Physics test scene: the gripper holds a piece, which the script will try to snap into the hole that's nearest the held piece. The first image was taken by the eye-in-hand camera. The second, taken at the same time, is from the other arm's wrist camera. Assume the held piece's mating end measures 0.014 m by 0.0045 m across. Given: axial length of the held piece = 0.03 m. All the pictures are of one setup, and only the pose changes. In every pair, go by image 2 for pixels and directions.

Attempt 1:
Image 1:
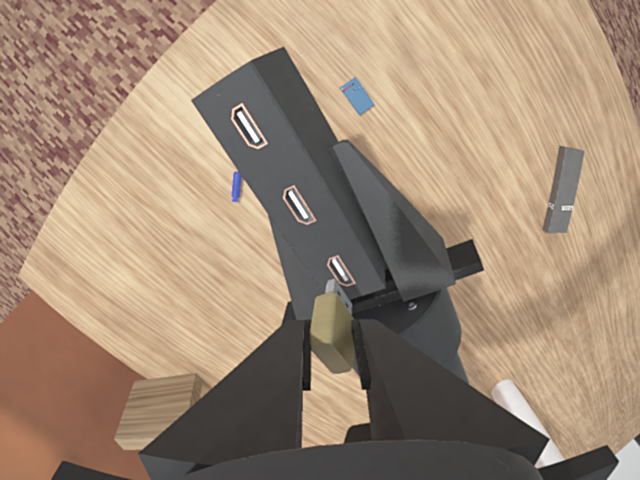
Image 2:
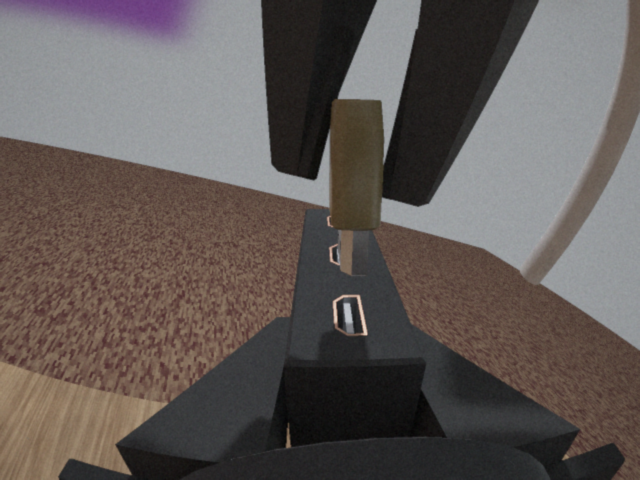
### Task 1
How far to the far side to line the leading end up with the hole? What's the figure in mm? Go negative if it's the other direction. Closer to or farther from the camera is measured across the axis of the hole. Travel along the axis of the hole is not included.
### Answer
-0.1
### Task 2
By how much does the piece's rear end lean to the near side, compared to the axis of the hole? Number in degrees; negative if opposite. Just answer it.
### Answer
0
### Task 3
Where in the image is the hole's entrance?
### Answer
(348, 313)
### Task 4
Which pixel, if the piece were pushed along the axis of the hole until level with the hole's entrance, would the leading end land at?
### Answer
(348, 313)

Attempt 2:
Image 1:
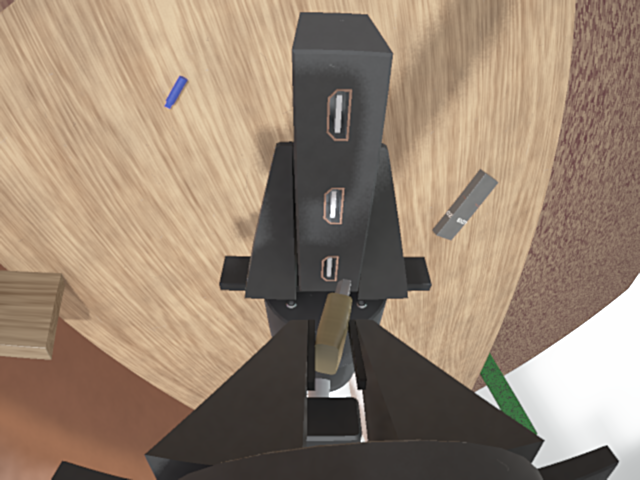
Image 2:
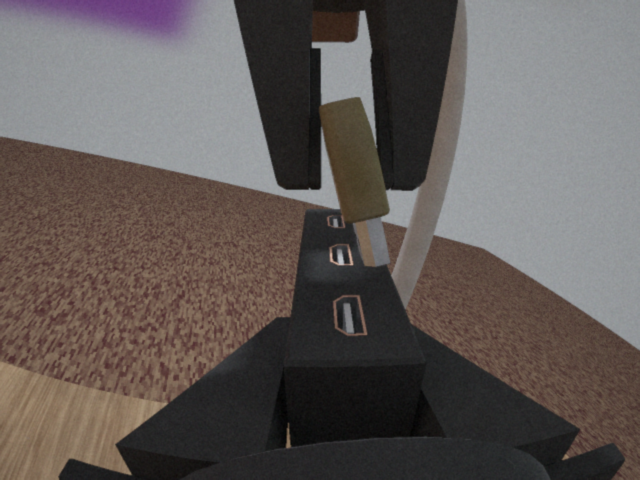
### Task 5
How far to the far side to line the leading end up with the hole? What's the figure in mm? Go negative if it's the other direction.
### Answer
-2.2
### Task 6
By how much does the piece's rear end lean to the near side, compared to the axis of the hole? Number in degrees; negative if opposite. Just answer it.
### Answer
-7
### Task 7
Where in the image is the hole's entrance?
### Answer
(348, 313)
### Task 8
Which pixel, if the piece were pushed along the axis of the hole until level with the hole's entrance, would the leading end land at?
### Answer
(369, 309)
